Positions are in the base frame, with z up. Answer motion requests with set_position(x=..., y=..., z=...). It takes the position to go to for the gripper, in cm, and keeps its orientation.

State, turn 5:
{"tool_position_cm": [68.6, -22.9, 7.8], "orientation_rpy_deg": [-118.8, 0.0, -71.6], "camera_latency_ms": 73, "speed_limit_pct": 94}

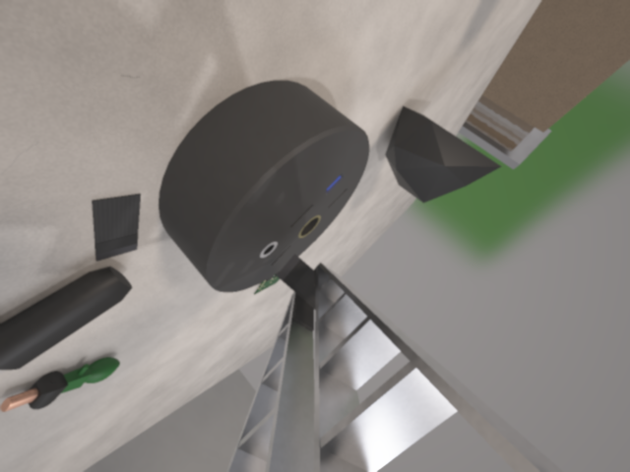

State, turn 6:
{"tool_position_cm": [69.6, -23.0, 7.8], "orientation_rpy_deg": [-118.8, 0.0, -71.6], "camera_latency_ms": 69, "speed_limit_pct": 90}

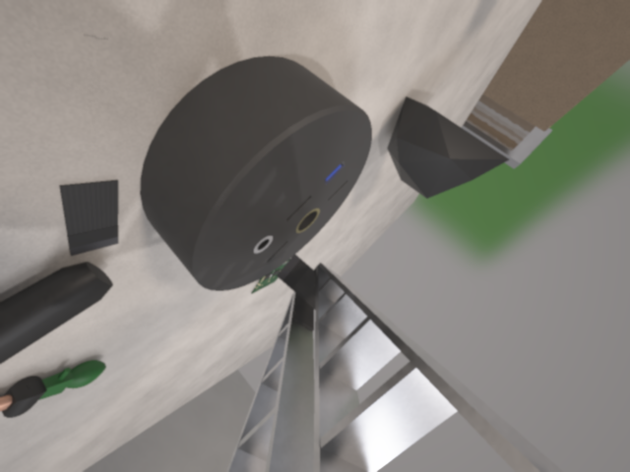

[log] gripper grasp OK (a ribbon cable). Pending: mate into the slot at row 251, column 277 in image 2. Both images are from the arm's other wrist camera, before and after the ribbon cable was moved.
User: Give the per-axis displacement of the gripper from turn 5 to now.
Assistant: [1.0, -0.1, 0.0]
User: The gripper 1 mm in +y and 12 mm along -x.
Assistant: set_position(x=68.4, y=-22.9, z=7.8)
